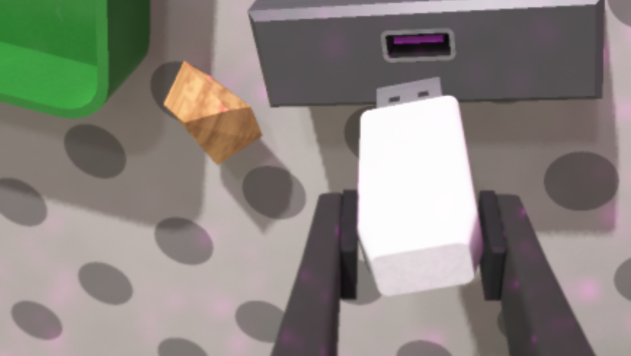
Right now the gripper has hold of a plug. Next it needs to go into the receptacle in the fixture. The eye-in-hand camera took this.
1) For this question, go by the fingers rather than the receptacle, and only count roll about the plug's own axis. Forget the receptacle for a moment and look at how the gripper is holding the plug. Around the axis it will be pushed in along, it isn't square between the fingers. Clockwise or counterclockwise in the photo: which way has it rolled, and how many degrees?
counterclockwise, 13 degrees
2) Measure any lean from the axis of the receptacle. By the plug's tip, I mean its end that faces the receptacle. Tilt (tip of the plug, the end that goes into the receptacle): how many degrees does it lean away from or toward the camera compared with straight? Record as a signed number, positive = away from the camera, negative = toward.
4°
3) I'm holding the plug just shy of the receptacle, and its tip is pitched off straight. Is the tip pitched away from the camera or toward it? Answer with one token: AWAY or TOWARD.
AWAY
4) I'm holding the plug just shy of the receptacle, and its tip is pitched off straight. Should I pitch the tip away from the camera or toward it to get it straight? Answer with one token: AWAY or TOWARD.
TOWARD
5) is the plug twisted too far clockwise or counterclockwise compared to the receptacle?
counterclockwise
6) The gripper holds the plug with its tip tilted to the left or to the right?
The tip is tilted to the left.
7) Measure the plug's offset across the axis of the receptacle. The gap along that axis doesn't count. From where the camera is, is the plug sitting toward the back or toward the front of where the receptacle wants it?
back
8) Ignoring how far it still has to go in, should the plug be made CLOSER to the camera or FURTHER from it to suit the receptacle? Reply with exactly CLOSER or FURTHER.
CLOSER
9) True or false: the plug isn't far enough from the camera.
False
